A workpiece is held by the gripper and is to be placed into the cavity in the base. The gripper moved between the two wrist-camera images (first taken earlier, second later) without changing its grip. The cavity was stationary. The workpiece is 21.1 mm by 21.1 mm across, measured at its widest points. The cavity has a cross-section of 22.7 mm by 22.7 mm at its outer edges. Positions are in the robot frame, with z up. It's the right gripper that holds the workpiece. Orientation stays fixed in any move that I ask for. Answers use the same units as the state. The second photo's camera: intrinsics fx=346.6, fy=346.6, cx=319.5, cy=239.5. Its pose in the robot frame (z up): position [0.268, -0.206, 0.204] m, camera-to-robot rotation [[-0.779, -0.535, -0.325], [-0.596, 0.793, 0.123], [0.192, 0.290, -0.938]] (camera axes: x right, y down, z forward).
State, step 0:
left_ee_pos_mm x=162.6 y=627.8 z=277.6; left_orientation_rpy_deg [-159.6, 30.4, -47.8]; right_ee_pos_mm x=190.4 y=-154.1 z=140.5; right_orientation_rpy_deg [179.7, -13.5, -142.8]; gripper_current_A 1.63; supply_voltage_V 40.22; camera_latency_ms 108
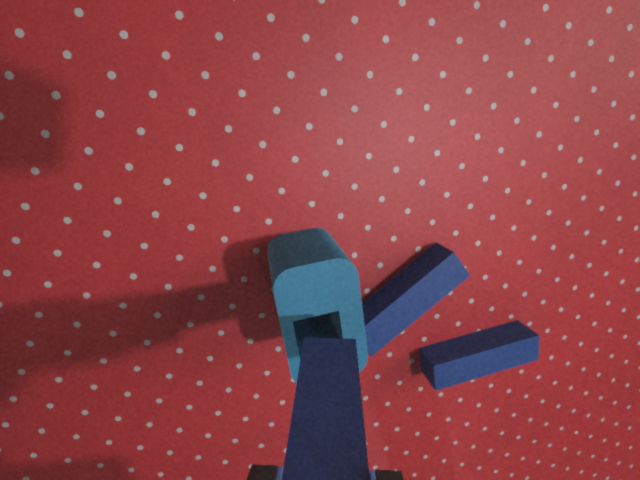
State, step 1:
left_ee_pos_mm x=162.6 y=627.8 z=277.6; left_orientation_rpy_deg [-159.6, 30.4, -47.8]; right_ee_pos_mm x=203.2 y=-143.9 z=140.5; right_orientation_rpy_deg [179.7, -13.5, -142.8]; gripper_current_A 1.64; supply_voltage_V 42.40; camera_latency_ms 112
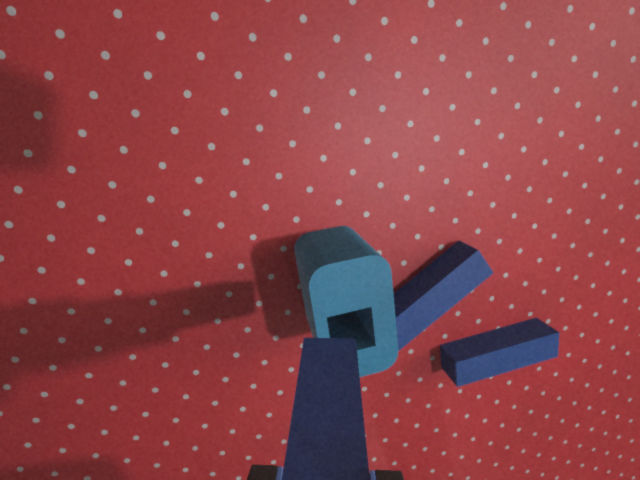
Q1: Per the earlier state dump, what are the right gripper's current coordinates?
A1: x=203.2 y=-143.9 z=140.5
